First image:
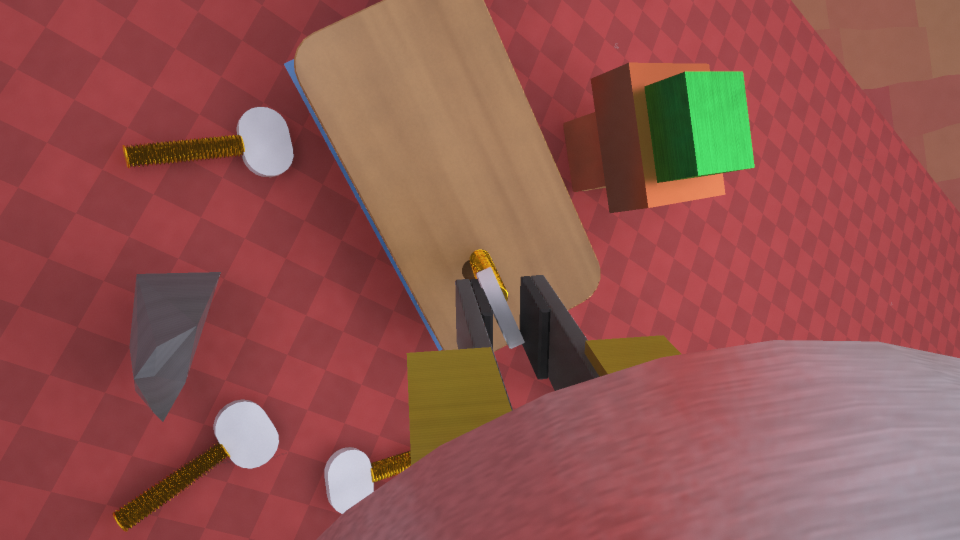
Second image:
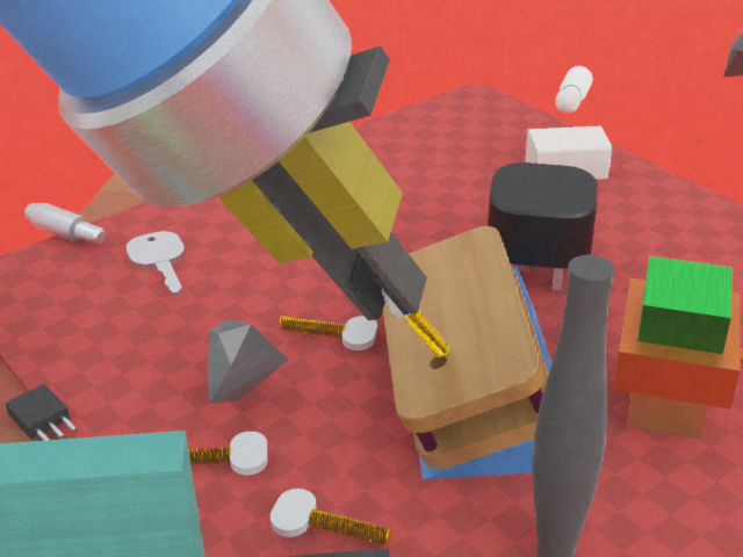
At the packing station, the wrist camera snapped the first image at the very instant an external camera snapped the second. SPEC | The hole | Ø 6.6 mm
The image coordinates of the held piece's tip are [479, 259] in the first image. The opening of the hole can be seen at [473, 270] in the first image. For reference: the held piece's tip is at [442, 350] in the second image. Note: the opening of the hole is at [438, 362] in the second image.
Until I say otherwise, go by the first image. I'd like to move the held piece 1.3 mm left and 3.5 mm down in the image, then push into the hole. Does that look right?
No. Swing the held piece's back end 5.2 deg right and 9.8 deg up in the image, pivoting on its tip. Then make that move, and guide it straight in.
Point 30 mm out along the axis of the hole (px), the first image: [501, 292]
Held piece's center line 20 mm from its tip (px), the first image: [490, 285]
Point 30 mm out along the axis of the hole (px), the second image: [407, 300]
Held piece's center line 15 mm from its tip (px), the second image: [421, 326]
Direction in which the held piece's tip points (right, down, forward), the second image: [0.51, 0.61, 0.61]
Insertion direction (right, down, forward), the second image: [0.38, 0.74, 0.55]
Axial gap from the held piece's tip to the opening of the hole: 2.2 mm
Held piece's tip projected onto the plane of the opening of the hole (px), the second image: [444, 355]
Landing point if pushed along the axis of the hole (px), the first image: [478, 258]
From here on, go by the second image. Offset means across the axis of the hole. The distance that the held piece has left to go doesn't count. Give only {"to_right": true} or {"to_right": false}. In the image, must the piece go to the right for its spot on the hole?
{"to_right": false}
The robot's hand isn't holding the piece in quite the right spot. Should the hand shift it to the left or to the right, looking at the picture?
It should shift it to the left.
